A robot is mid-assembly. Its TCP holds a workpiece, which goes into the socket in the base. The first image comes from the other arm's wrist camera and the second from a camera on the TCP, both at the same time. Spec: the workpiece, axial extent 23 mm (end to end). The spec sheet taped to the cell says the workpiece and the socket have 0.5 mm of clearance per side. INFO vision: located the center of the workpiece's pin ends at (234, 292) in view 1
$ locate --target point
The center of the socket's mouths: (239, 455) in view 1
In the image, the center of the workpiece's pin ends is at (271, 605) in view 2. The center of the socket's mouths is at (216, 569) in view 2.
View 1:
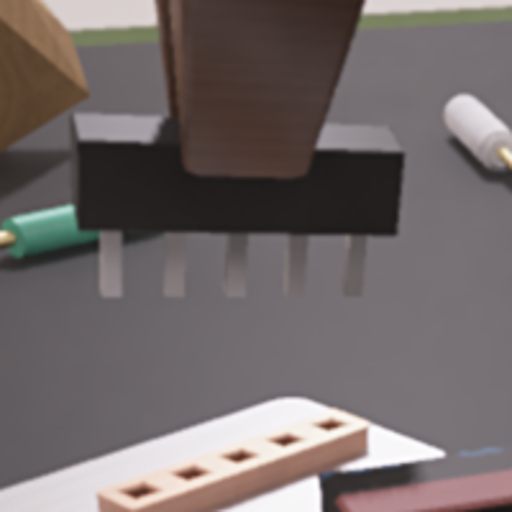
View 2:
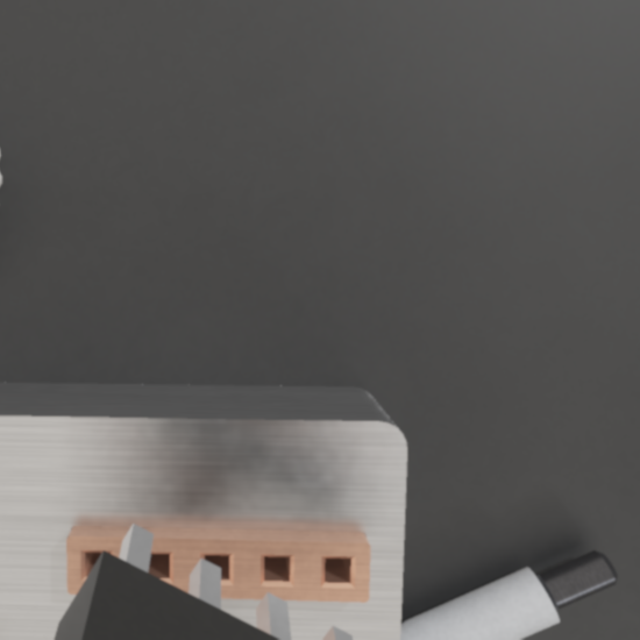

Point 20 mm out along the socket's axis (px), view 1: (228, 318)
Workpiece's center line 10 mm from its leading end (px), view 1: (237, 226)
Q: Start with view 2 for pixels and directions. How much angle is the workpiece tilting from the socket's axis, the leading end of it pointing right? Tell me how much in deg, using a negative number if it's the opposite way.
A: +1
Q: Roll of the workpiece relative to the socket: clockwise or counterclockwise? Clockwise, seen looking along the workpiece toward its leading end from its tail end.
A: Clockwise
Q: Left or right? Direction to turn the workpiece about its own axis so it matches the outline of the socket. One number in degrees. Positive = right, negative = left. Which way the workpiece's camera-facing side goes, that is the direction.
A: -29
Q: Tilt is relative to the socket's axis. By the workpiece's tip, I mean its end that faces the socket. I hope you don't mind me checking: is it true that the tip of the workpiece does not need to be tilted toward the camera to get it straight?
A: Yes
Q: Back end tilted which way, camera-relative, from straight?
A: Away from the camera.
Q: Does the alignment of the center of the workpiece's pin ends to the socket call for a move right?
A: No
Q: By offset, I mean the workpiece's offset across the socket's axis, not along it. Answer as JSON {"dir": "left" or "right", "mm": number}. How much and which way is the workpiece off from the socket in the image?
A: {"dir": "right", "mm": 6.2}
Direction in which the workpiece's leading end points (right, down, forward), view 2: [0.06, -0.30, 0.95]
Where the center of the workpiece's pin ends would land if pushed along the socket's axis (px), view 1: (245, 432)
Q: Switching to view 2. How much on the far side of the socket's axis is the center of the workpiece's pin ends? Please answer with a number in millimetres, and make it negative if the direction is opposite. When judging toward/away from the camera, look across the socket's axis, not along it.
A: -5.6
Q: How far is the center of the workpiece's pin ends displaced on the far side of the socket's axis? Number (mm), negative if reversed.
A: -5.6
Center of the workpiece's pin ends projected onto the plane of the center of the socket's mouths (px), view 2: (261, 526)
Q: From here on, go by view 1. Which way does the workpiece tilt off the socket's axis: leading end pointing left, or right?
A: Left
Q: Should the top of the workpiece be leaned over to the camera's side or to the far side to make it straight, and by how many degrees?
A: To the far side, 9 degrees.
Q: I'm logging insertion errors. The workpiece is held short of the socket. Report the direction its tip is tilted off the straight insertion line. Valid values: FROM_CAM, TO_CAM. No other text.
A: FROM_CAM
